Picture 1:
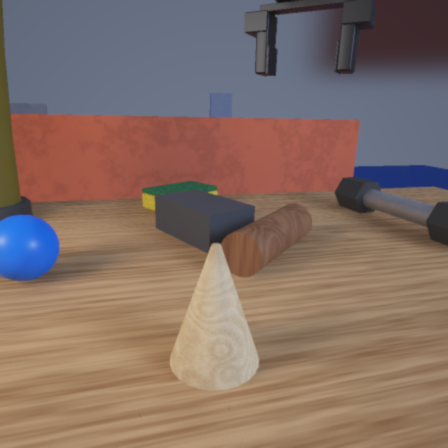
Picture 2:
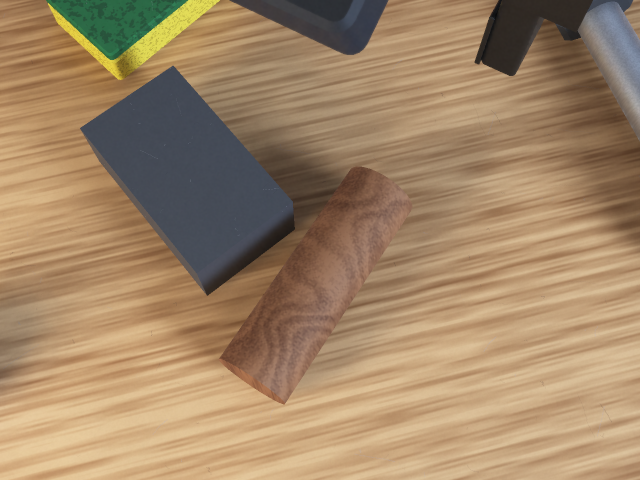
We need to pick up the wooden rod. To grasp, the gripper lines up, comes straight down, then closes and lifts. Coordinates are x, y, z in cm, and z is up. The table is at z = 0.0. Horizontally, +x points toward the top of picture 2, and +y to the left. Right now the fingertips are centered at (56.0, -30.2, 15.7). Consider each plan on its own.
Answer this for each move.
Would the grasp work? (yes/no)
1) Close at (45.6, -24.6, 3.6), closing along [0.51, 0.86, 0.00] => no
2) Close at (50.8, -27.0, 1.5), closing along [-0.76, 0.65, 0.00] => no
